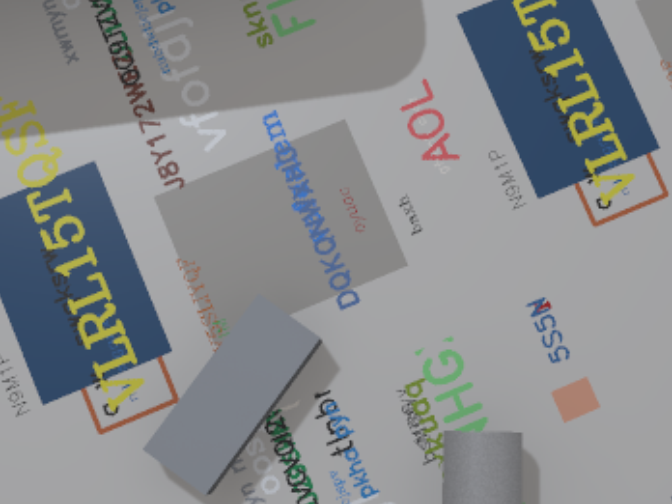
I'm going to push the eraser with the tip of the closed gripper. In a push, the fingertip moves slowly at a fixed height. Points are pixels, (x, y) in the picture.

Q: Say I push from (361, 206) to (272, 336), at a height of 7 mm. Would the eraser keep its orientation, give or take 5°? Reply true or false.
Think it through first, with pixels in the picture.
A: In the picture, it goes mostly down.
The center of mass is at (235, 394).
The push's line passes through the center of mass.
Pushing down, through the center of mass, slides it with almost no turn.
Answer: true
